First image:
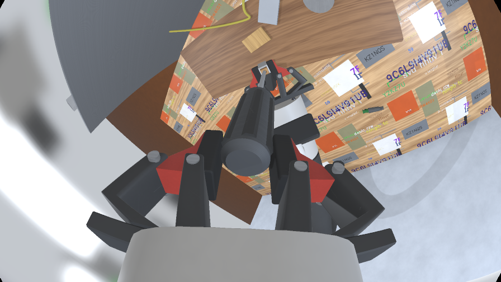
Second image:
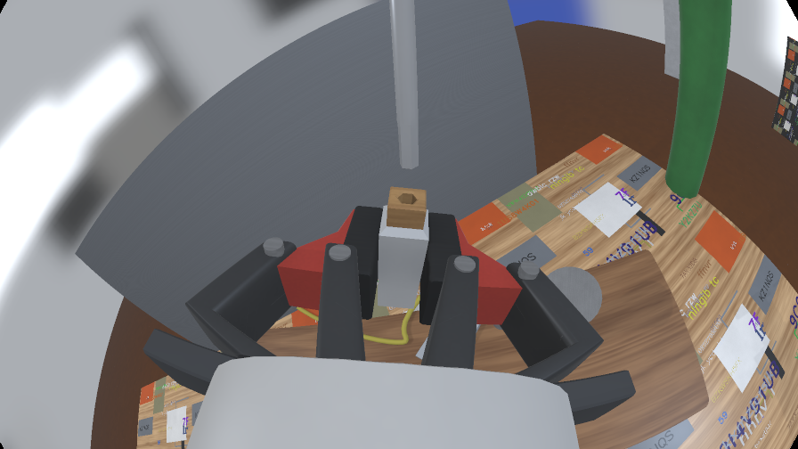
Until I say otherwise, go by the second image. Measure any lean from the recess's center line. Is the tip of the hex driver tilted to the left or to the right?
The tip is tilted to the right.
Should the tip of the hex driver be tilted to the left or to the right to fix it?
The tip should be tilted to the left.
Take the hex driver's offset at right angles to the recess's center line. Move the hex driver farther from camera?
No
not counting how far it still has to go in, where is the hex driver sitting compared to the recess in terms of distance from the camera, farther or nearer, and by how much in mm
farther, 1.6 mm
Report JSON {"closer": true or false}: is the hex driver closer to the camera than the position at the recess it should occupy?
{"closer": false}
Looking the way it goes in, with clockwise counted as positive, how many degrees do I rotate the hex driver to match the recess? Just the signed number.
-13
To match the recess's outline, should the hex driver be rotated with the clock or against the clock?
against
